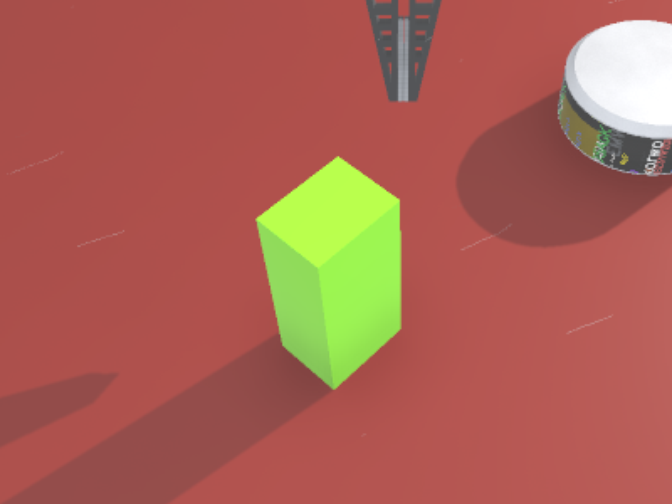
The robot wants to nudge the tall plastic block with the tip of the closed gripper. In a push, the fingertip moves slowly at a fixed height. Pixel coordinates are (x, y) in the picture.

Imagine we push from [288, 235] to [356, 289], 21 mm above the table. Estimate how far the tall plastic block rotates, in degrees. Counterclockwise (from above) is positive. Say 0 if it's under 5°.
-33
